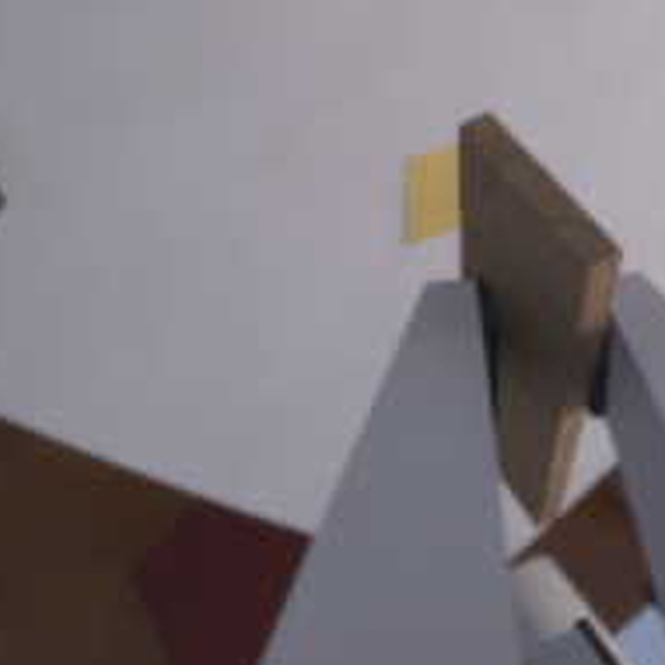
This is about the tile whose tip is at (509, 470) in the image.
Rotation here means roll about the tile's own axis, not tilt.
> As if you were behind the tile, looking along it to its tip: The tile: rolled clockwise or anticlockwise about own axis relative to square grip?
anticlockwise

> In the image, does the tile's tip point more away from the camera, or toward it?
away
